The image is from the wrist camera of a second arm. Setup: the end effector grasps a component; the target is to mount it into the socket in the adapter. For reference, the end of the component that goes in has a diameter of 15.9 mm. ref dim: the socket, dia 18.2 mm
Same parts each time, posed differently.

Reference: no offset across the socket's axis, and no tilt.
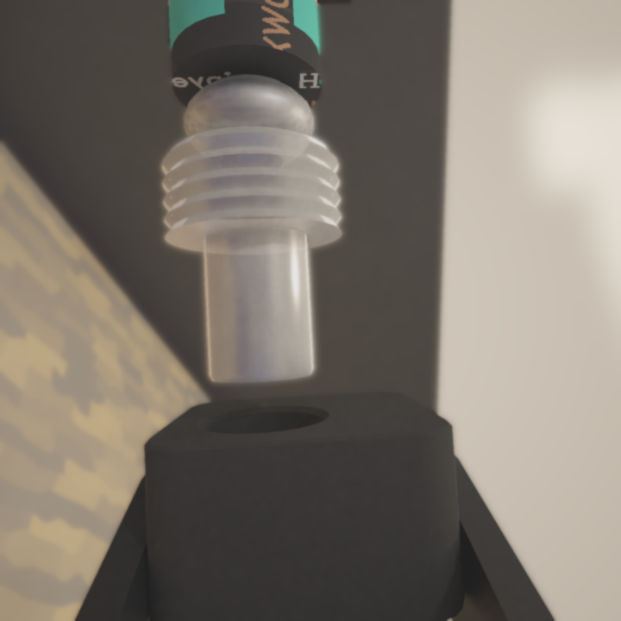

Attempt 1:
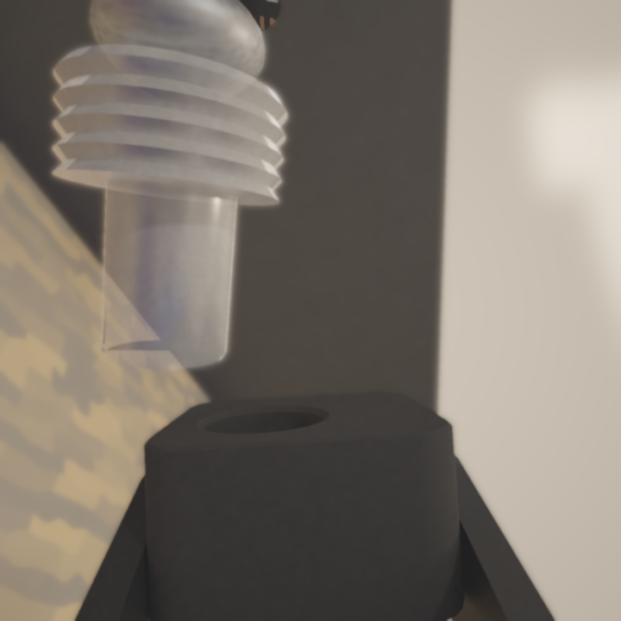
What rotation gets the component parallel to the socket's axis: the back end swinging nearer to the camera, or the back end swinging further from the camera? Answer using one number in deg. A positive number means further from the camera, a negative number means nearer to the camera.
+12
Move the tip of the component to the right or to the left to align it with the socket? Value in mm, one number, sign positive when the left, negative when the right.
-13
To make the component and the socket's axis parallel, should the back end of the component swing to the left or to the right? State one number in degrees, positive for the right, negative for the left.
-6
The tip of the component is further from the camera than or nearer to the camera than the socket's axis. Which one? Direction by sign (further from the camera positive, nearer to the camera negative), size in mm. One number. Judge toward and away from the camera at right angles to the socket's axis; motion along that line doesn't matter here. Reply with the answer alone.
-6
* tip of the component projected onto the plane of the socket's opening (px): (169, 435)
